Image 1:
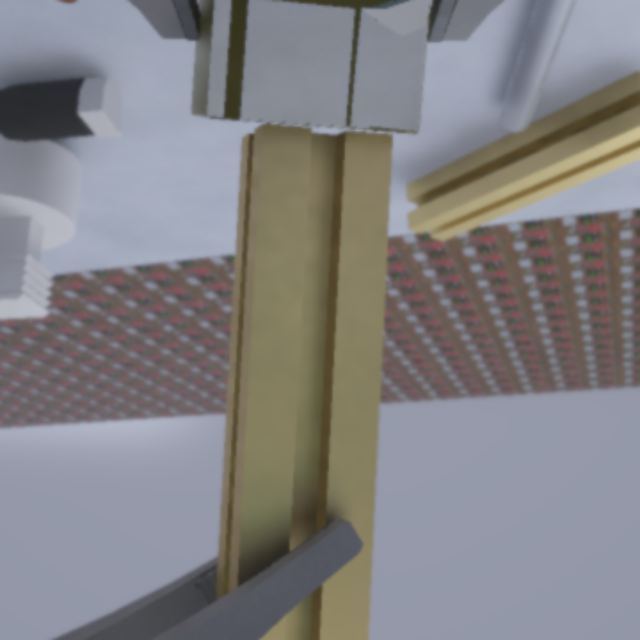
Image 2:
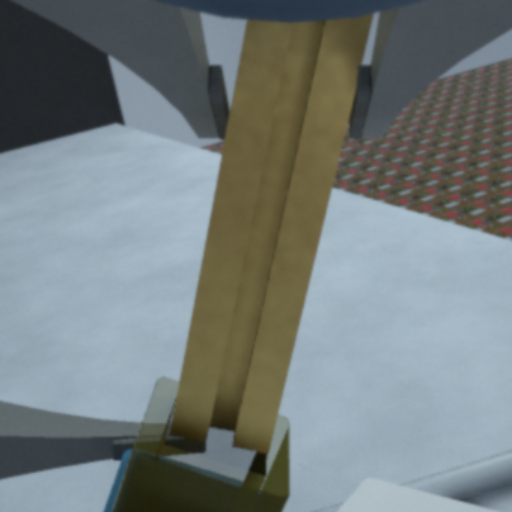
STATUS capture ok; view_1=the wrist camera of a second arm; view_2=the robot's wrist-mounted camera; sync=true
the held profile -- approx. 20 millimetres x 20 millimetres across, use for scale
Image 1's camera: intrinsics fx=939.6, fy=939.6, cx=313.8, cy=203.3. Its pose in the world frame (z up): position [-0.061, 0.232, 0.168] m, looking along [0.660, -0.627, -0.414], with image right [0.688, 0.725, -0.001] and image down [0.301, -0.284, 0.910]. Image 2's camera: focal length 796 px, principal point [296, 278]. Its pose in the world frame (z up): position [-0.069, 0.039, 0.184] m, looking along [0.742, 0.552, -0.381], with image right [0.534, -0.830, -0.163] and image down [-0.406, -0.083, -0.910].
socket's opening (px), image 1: [297, 124]
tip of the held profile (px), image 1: [313, 136]
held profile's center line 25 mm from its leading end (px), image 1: [305, 293]
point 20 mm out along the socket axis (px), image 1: [287, 248]
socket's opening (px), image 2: [219, 432]
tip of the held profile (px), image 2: [223, 418]
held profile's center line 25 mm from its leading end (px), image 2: [246, 311]
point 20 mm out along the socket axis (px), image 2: [252, 350]
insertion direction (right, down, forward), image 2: [-0.35, 0.88, 0.32]
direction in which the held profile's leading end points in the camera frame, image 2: [-0.21, 0.91, 0.34]
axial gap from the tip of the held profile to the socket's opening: 0.002 m
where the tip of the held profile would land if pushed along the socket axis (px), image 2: [221, 425]
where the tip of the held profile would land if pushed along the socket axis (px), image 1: [314, 125]

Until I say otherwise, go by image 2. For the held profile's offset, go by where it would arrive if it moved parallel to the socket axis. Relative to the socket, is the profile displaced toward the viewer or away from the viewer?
Away from the viewer

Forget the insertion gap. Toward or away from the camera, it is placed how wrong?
Too far away from the camera

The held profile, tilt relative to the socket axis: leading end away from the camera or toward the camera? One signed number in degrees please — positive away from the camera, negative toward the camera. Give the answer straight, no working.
1.4

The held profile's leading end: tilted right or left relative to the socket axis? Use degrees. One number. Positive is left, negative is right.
-8.3
